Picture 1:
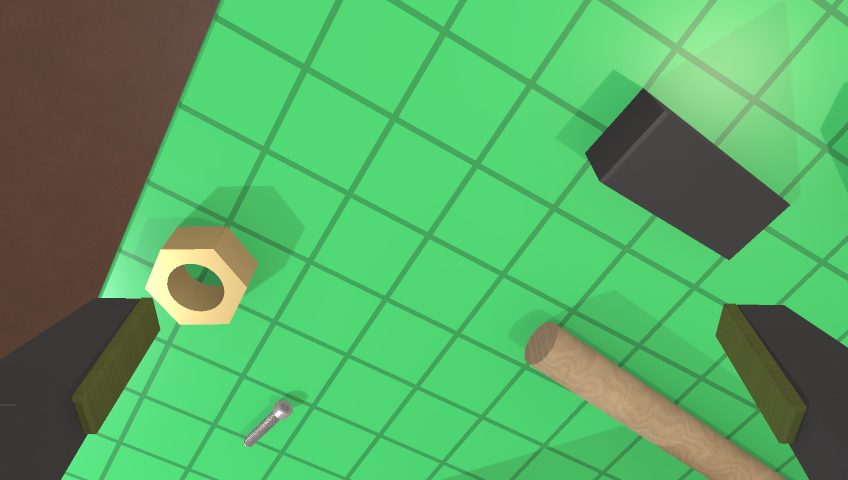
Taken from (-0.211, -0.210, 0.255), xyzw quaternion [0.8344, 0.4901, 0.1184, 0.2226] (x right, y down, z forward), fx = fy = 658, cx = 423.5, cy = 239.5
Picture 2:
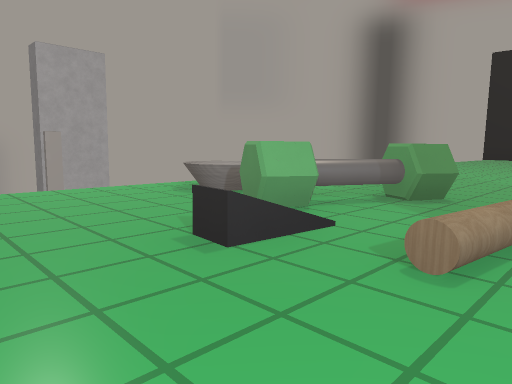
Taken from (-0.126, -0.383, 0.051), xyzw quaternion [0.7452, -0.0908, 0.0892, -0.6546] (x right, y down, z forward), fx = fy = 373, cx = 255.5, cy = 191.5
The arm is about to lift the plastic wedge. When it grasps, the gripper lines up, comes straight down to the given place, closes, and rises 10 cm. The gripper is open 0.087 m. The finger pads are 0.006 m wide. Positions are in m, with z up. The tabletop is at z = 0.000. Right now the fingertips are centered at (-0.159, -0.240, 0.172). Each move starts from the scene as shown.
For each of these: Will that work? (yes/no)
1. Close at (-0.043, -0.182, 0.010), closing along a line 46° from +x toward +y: no
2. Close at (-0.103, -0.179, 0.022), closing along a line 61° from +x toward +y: no
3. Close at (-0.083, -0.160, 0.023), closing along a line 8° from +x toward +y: no
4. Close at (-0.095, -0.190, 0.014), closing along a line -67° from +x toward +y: yes
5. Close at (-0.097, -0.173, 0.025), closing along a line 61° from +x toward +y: no
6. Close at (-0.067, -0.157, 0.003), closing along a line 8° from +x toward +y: no
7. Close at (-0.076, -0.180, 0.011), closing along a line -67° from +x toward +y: yes
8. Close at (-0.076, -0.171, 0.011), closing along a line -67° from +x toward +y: yes
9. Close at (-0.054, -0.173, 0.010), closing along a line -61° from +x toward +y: yes
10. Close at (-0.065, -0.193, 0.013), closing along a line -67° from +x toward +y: yes
